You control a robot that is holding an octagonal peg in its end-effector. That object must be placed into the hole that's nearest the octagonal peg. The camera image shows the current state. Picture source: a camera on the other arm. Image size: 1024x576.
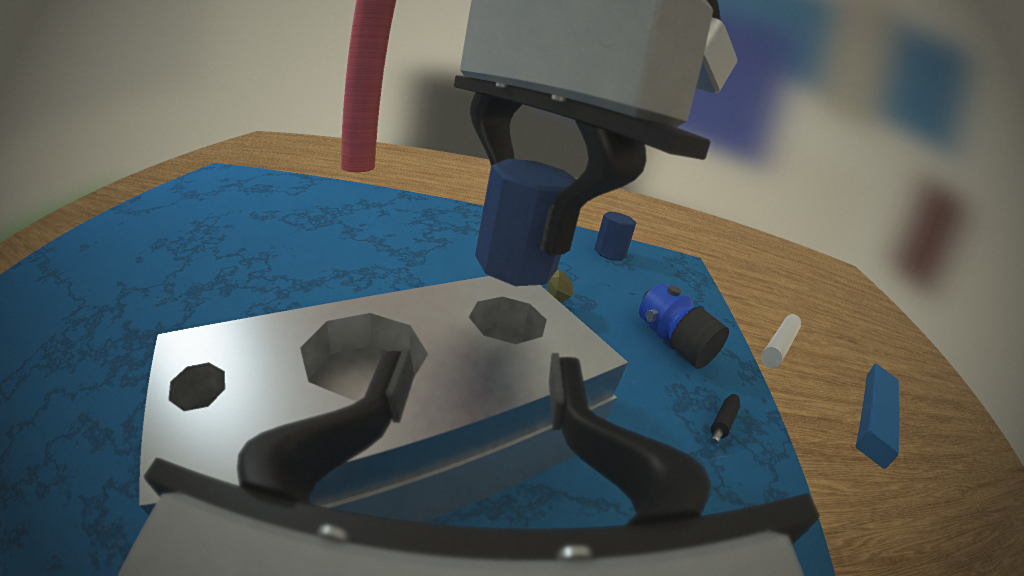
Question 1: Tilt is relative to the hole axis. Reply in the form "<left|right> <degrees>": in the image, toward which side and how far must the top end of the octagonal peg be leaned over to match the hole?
left 2
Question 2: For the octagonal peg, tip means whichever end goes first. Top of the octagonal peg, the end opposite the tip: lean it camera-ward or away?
Away
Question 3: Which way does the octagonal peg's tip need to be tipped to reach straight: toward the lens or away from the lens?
Toward the lens, by 2°.
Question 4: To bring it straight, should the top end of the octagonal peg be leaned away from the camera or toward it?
Lean it 2 degrees away from the camera.
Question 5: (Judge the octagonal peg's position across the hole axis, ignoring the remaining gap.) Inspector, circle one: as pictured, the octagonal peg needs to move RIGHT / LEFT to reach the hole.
Right
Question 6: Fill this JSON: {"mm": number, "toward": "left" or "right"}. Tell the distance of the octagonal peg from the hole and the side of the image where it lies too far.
{"mm": 1, "toward": "left"}
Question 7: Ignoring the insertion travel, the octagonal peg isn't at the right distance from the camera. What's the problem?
It's too far from the camera.
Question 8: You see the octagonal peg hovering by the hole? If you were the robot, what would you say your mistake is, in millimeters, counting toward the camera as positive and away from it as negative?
-4 mm
